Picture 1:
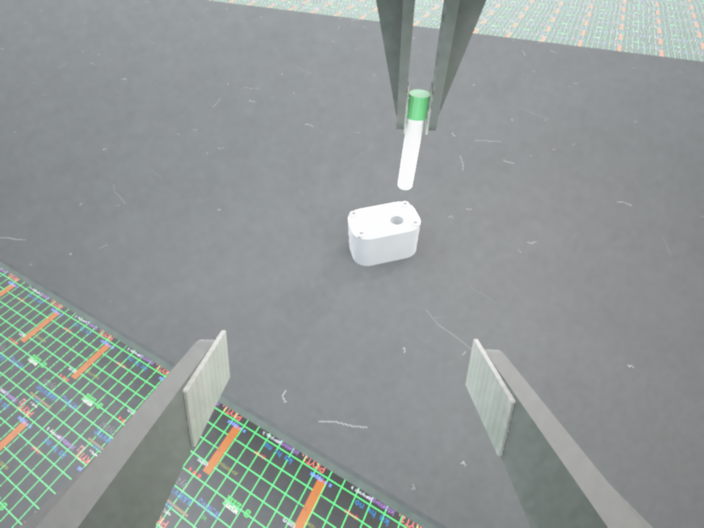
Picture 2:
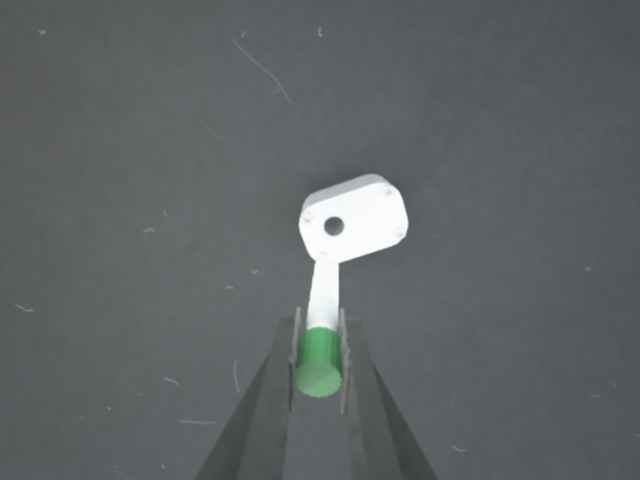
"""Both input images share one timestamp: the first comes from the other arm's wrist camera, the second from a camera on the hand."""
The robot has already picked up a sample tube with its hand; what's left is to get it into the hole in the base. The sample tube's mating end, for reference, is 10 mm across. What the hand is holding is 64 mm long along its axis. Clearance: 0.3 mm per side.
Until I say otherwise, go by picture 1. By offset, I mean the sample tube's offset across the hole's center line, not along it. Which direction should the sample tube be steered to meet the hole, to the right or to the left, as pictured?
It should be steered to the left.
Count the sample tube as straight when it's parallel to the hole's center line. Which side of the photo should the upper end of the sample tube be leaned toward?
The left.
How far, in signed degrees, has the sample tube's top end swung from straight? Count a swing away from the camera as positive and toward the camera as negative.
+3°
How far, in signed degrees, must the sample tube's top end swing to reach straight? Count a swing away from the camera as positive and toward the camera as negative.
-3°
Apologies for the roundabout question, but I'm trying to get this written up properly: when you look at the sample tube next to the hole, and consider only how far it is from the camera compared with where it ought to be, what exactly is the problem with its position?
It's too far from the camera
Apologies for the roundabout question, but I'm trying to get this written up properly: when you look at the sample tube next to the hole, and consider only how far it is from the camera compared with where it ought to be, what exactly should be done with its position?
Move it closer to the camera
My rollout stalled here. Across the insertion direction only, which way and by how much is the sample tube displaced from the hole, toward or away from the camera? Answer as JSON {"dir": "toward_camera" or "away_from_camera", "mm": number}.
{"dir": "away_from_camera", "mm": 10.9}
